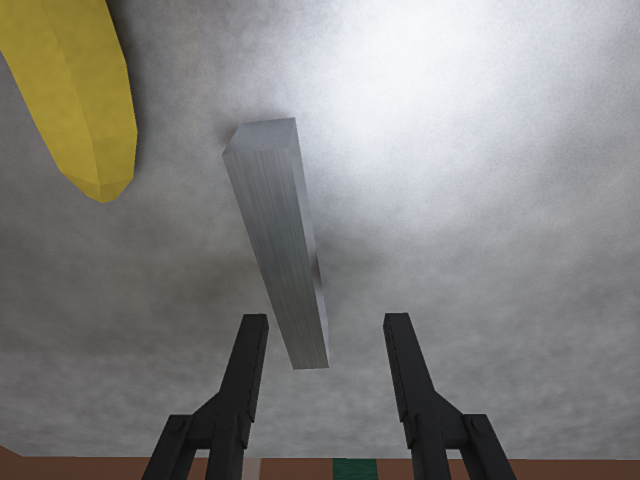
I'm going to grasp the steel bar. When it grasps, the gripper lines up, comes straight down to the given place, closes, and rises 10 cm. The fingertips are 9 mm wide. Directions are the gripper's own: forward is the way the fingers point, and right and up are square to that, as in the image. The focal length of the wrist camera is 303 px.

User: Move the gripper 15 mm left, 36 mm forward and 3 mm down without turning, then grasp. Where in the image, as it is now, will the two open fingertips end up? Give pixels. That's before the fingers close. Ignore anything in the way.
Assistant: (249, 266) and (343, 265)

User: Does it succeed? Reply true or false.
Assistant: true

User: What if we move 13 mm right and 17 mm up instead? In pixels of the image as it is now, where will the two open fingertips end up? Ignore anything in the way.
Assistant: (296, 294) and (423, 293)

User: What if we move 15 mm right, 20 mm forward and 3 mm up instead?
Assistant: (305, 280) and (410, 279)
